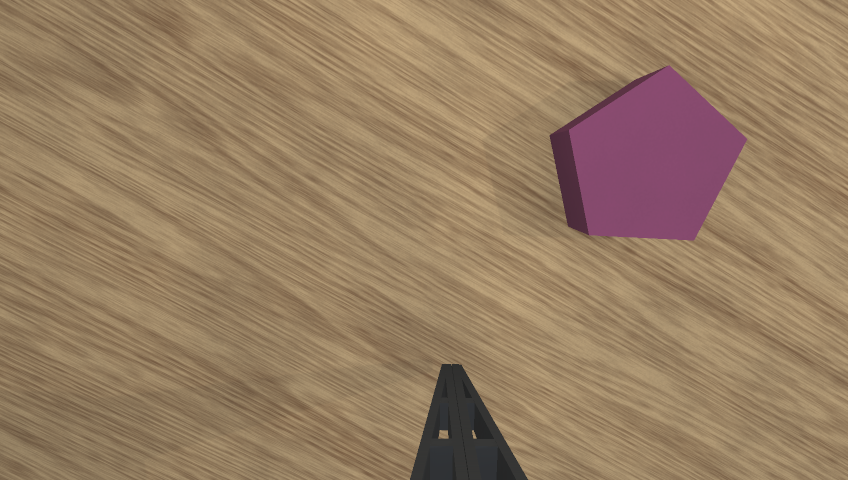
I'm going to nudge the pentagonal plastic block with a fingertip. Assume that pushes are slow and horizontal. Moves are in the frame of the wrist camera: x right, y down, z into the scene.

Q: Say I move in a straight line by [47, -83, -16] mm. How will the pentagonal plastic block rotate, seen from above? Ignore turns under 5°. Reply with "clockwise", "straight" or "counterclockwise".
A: clockwise

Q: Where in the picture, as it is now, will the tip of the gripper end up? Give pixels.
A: [585, 154]

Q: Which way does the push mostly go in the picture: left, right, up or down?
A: up

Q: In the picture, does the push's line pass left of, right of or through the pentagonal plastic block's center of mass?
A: Left of it
